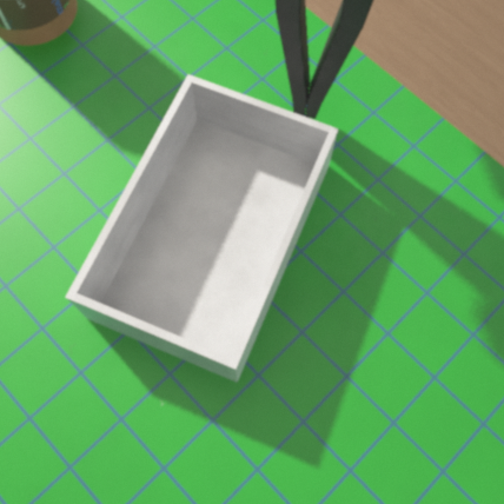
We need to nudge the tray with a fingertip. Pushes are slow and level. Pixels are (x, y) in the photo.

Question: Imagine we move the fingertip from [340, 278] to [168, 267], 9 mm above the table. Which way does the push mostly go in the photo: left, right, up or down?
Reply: left

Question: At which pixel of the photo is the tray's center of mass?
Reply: [212, 228]

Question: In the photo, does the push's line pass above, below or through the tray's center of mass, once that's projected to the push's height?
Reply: Below it

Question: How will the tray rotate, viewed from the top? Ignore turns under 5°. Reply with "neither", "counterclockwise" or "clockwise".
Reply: clockwise
